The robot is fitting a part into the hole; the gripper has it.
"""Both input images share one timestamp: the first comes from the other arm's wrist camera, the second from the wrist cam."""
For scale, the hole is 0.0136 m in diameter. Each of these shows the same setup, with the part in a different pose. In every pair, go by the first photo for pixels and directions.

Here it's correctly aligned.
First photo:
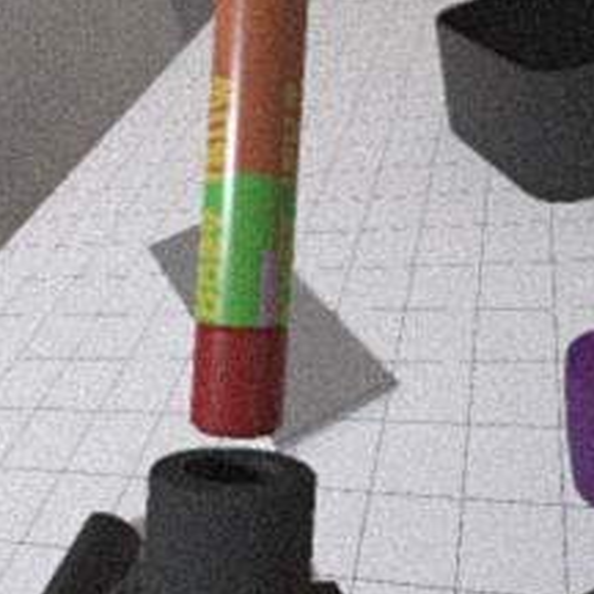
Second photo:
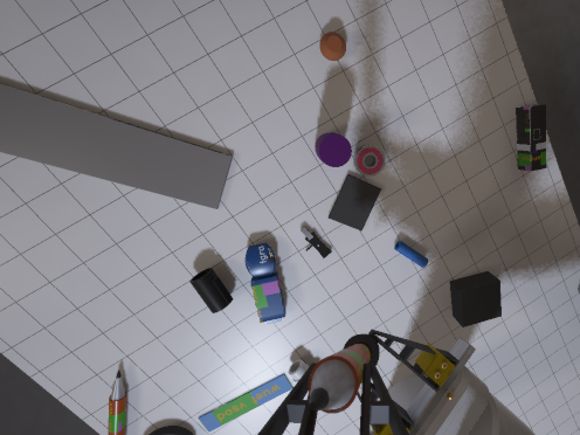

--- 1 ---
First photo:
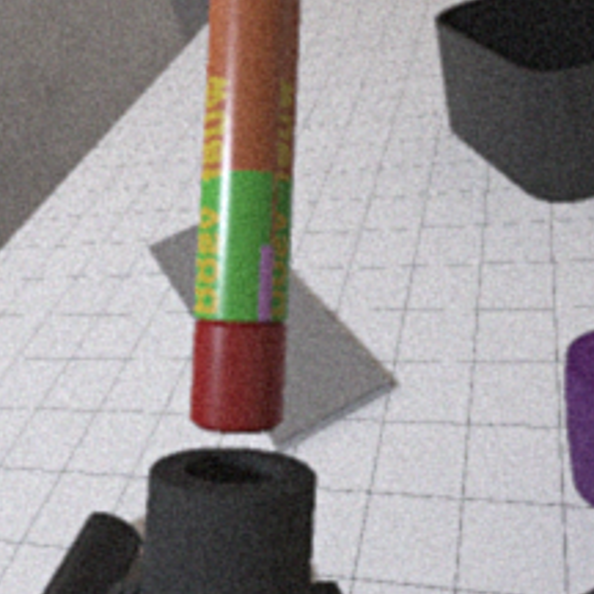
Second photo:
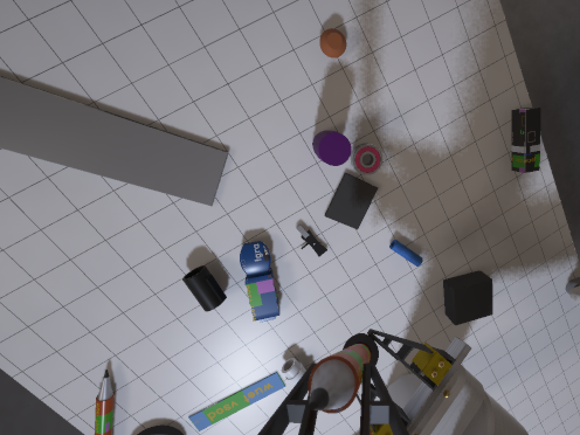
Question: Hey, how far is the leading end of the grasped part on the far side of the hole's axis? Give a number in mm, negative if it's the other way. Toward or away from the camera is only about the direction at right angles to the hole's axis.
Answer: 0.0

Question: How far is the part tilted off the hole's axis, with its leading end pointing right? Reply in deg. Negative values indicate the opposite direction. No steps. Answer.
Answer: 1

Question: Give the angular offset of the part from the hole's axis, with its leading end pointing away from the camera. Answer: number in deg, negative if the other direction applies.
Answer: -2

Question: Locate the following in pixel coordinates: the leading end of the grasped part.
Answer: [236, 426]

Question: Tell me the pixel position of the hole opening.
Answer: [233, 468]

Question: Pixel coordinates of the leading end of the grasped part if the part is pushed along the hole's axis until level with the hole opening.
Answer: [233, 468]

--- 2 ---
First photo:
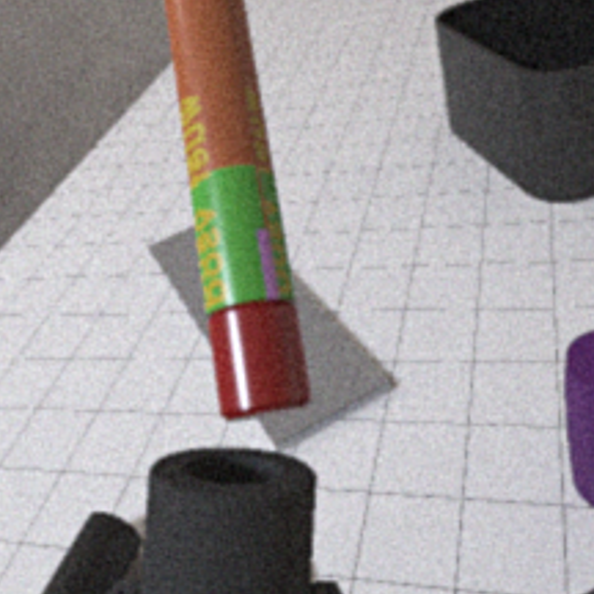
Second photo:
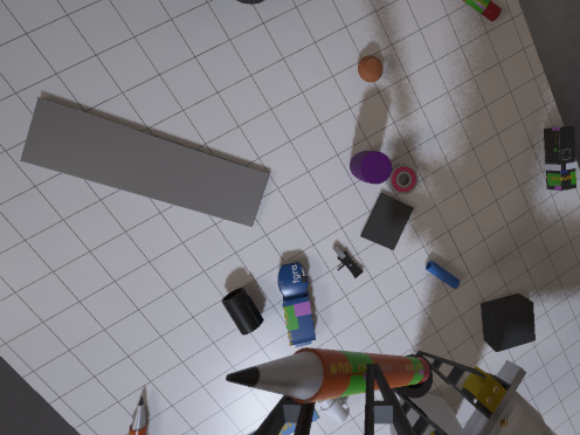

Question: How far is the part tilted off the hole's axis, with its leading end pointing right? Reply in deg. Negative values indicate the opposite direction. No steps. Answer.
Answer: 12

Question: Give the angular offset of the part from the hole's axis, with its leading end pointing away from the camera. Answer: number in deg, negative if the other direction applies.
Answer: -17

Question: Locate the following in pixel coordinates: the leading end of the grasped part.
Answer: [267, 415]

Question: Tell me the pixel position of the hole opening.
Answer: [233, 468]

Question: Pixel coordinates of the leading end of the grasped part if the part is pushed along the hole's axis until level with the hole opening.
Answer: [264, 470]

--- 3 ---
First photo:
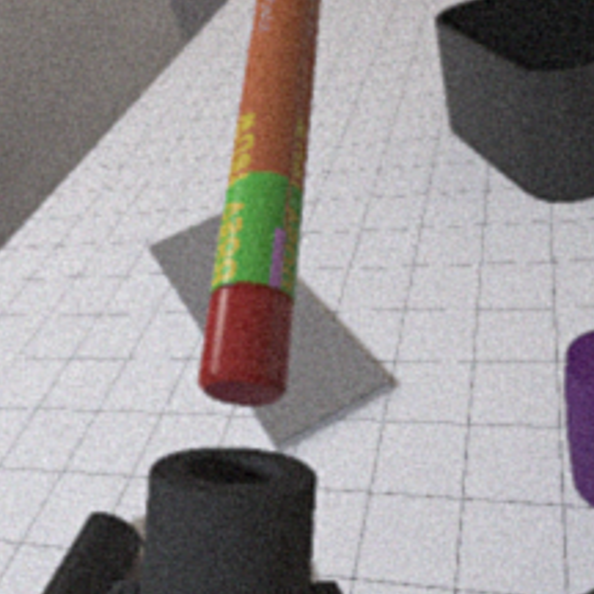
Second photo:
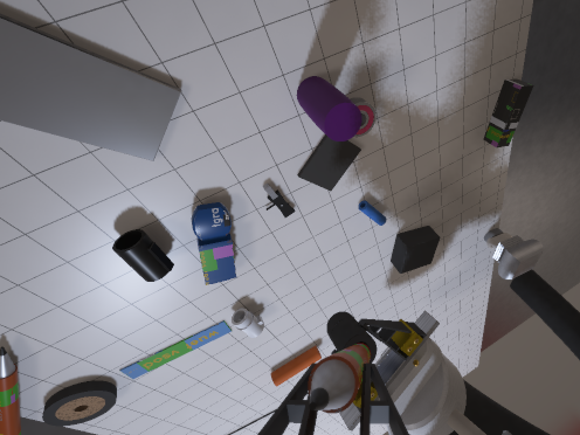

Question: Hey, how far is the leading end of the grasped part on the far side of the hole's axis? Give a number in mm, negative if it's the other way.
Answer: 4.2

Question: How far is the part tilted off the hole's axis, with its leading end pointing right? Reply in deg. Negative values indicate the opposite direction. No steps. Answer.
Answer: -3

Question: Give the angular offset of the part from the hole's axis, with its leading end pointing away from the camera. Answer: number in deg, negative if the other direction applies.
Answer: -30

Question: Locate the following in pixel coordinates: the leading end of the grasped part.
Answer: [241, 394]

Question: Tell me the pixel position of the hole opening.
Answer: [233, 468]

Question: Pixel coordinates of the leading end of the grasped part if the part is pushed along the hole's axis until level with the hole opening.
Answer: [237, 459]

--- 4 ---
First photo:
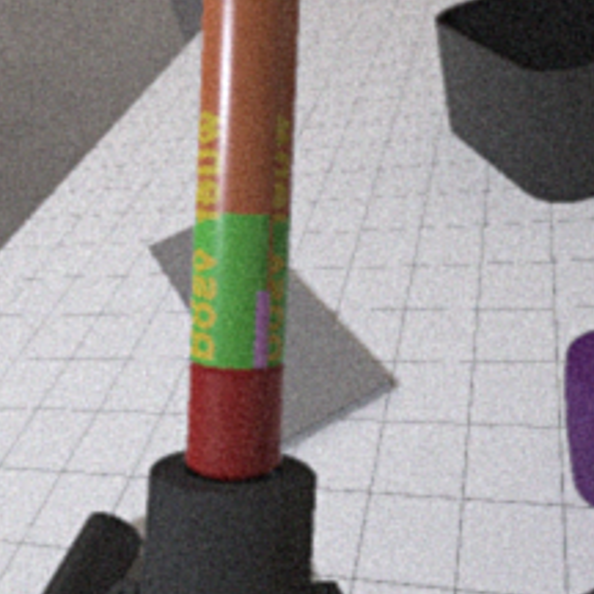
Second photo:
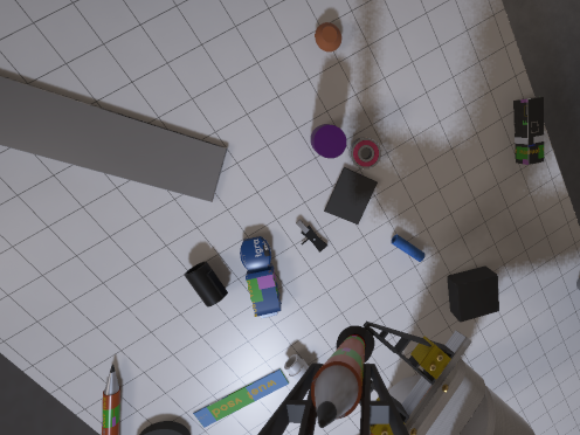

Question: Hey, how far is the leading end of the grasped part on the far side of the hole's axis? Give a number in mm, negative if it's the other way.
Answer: 0.0

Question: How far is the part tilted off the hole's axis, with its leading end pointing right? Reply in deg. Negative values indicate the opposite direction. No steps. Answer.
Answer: 1

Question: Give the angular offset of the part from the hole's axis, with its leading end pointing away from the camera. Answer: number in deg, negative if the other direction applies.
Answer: 3

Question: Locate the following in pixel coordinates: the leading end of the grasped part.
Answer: [233, 464]

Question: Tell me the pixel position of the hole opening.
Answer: [233, 468]

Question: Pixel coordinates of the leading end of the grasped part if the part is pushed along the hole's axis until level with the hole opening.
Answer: [233, 468]

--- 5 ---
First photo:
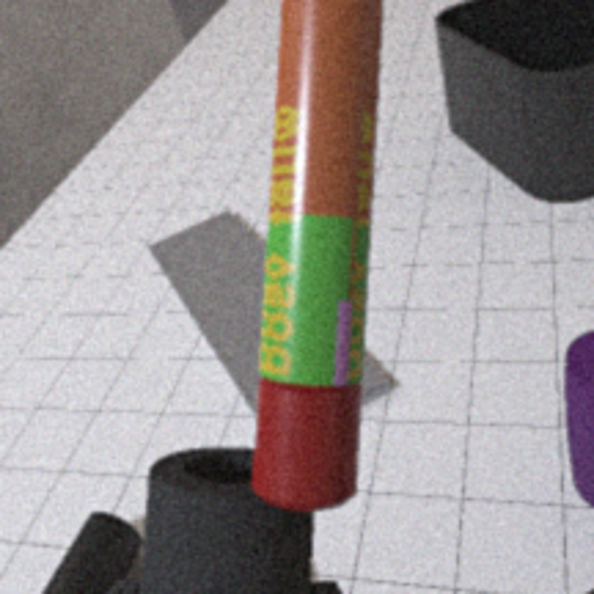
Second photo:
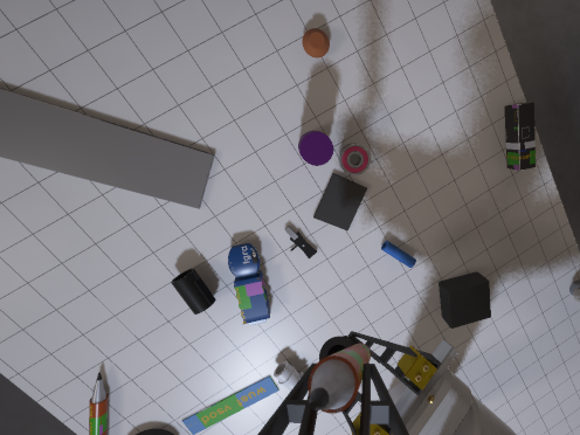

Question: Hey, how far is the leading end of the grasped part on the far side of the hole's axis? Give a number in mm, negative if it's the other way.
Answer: -9.9

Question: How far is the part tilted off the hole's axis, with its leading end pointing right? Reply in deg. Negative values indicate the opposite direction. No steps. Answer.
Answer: 0

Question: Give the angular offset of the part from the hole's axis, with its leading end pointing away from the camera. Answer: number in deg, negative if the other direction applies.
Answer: 0

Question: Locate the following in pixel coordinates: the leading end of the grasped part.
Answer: [304, 495]

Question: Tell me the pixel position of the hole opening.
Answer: [233, 468]

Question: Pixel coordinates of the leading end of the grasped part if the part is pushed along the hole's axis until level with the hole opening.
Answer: [304, 496]
